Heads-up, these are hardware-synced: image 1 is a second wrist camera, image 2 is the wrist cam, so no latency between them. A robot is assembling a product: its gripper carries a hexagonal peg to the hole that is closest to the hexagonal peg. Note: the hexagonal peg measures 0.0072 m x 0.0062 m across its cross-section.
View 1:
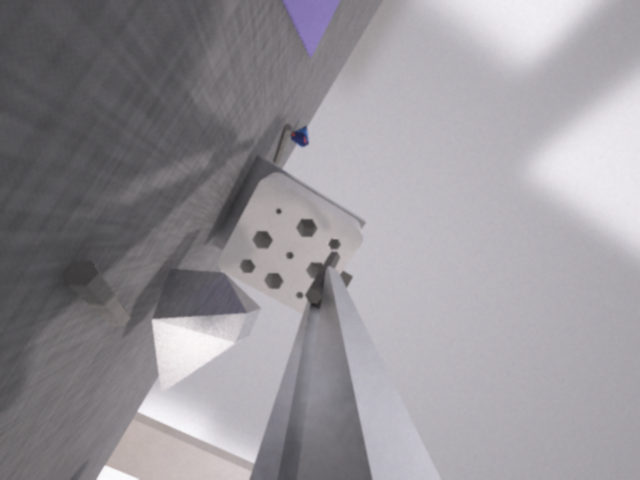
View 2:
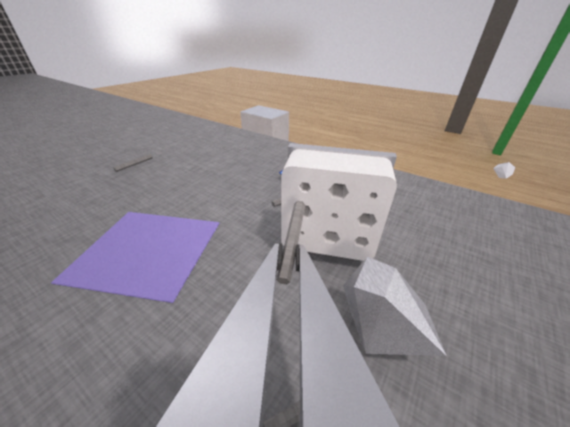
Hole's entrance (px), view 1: (334, 244)
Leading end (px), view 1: (334, 256)
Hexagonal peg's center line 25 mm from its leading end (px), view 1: (326, 271)
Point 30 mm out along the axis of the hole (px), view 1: (334, 263)
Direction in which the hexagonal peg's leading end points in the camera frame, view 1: [0.21, -0.25, 0.94]
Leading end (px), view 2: (299, 204)
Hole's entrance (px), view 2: (305, 187)
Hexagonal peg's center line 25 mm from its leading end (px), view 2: (293, 235)
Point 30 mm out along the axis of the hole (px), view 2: (297, 213)
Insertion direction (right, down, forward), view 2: [0.21, -0.59, 0.78]
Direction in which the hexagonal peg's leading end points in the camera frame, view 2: [0.19, -0.73, 0.66]
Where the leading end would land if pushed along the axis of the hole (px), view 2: (304, 187)
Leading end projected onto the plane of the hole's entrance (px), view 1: (334, 244)
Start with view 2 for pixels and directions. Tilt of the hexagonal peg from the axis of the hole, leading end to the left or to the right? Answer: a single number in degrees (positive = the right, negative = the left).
-3
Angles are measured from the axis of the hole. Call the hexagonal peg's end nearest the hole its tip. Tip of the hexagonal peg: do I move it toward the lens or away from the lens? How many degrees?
Away from the lens, 10°
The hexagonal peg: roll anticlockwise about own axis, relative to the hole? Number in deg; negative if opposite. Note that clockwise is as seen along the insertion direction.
0
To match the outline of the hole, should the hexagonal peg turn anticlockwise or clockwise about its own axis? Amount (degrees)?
0°
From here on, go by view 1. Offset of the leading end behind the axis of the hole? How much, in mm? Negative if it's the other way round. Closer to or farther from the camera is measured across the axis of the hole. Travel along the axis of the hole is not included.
0
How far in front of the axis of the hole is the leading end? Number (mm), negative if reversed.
0
